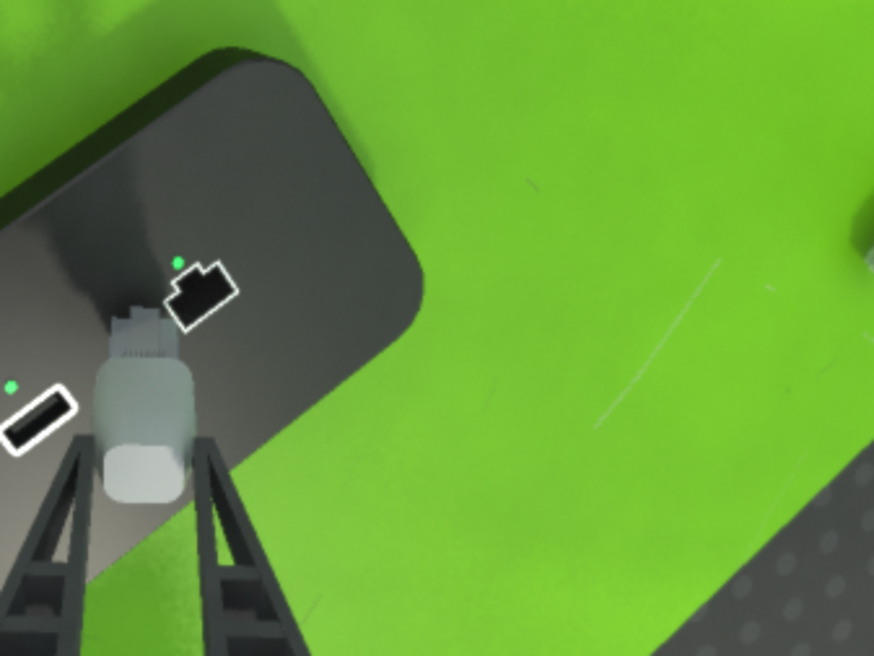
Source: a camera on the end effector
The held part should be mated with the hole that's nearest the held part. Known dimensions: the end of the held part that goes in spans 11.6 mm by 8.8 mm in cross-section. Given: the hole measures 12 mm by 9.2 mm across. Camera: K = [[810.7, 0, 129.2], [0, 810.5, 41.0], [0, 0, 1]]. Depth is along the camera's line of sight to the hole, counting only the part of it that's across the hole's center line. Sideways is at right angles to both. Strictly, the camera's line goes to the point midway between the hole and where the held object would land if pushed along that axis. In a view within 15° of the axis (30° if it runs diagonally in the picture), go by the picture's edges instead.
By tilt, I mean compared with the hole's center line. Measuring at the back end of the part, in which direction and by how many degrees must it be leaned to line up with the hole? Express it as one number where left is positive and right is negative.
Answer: -17°
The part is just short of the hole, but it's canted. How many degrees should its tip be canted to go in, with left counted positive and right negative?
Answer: +17°
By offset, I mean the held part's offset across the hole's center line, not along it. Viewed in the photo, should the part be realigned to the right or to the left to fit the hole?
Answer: Right
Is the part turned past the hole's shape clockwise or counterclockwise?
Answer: clockwise
